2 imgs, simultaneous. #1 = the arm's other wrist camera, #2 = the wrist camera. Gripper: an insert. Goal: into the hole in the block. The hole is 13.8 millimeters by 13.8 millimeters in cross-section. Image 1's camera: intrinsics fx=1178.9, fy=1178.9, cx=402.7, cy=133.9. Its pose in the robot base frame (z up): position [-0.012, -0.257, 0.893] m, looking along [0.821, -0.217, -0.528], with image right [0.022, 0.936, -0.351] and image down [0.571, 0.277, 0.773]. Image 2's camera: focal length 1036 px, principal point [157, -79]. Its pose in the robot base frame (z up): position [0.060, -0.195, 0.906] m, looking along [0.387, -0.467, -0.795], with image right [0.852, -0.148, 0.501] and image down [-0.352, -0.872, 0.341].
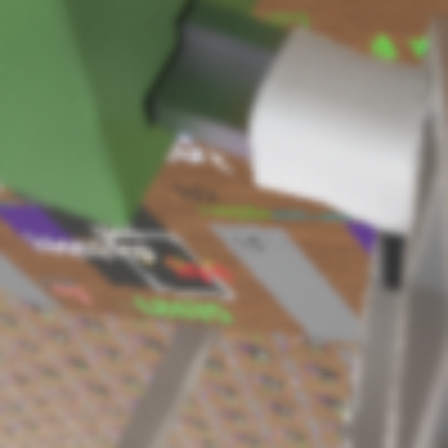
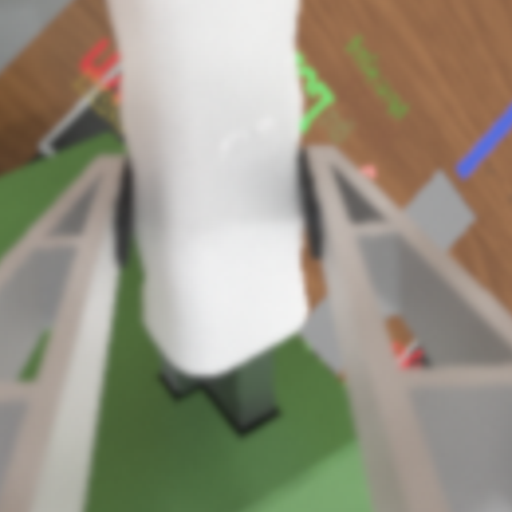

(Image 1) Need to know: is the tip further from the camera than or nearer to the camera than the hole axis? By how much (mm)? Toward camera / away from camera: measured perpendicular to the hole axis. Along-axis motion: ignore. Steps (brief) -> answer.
Image 1: tip at [177, 71], hole at [173, 70]
Image 2: tip at [229, 385], hole at [230, 387]
Let g be the gap along the axis, d the offset away from image 1's camera, and s the offset downward in image 1
s ≈ 0.0 mm
In image 1 it looks 0.4 mm out along the axis: 0.94 g + 0.34 d = 0.4
In image 2 it looks 0.0 mm across the axis (right is positive): 0.47 d + 0.88 s = 0.0
Solving: g = 0.4 mm, d = 0.0 mm
=> 0.0 mm
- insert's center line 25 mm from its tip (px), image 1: [369, 138]
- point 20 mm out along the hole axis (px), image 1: [326, 123]
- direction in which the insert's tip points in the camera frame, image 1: [-0.93, -0.32, 0.15]
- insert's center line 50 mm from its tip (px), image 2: [208, 73]
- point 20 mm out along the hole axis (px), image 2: [222, 275]
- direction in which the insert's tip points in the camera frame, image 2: [0.08, 0.90, 0.44]
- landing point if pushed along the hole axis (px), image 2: [230, 387]
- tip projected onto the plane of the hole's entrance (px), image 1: [173, 70]
